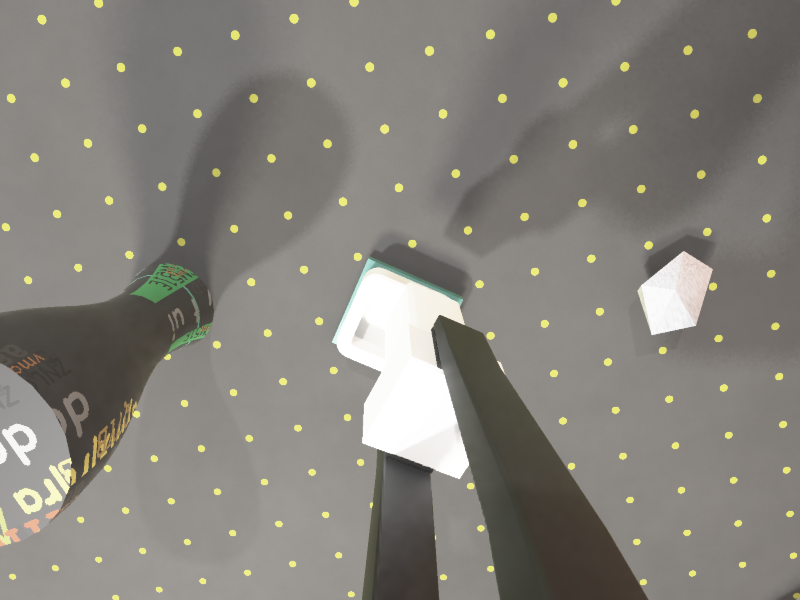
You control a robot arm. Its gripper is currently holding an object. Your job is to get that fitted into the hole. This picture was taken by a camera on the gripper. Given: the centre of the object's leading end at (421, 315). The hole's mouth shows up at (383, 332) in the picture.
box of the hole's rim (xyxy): [349, 299, 417, 364]
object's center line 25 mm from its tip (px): (426, 347)
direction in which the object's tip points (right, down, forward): [-0.02, -0.42, 0.91]
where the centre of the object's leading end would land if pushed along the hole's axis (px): (420, 294)
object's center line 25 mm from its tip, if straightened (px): (422, 336)

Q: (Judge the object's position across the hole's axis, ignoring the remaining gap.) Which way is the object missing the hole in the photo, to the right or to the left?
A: It's missing it to the right.

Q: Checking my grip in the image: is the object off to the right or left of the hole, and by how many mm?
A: Right, 15.5 mm

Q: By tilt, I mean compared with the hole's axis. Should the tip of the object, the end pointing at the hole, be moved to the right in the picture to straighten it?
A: Yes

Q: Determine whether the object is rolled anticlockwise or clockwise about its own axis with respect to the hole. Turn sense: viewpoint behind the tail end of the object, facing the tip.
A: clockwise

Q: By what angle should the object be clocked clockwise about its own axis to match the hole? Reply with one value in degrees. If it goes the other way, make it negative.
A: -2

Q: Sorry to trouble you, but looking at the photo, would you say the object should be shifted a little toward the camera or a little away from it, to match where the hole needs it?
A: away

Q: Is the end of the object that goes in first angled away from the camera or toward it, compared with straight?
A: toward

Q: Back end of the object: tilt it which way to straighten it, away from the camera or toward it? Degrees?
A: Toward the camera, 9°

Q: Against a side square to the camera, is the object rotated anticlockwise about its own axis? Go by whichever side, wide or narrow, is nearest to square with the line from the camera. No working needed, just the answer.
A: no
